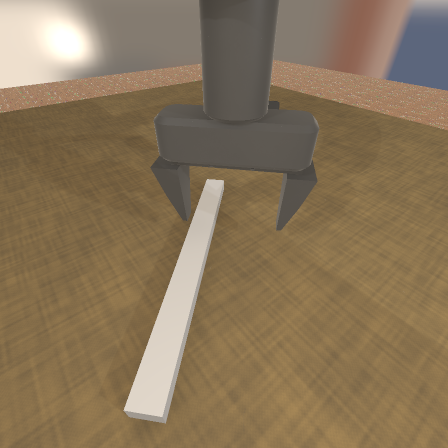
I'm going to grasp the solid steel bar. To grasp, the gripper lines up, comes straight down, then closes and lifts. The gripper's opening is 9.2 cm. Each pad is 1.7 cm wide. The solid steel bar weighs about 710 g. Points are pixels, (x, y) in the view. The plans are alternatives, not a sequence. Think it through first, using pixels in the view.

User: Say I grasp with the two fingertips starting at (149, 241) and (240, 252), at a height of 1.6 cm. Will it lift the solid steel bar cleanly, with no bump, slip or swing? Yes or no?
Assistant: Way in: clear.
Between the pads: nothing. They close 0.2 cm short of it.
Answer: No

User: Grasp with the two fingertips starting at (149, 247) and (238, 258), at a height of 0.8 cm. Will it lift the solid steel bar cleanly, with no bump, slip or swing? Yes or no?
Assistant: Way in: clear.
The fingers overlap it by 0.6 cm from their tips.
Width at the pads: 2.4 cm
Once gripped, the pads press on it head-on.
Weight: about 710 g
Center of mass: (194, 254), 0.1 cm horizontally from the middle of where it's gripped
The pads can hold that.
Answer: Yes

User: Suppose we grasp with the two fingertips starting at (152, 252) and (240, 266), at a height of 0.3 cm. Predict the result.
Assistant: Way in: clear.
The fingers overlap it by 1.2 cm from their tips.
Width at the pads: 2.4 cm
Once gripped, the pads press on it head-on.
Weight: about 710 g
Center of mass: (194, 254), 0.3 cm horizontally from the middle of where it's gripped
The pads can hold that.
Answer: It's held firmly, and lifts cleanly.

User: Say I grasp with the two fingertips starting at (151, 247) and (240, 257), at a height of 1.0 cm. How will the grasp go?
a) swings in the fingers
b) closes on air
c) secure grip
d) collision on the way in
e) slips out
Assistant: Way in: clear.
The fingers overlap it by 0.4 cm from their tips.
Width at the pads: 2.4 cm
Once gripped, the pads press on it head-on.
Weight: about 710 g
Center of mass: (194, 254), 0.1 cm horizontally from the middle of where it's gripped
The pads can hold that.
Answer: c

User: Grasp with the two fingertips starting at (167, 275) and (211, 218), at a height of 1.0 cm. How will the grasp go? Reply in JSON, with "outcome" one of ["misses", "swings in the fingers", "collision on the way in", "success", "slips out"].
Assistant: Way in: a finger hits the solid steel bar at (206, 214).
Answer: {"outcome": "collision on the way in"}
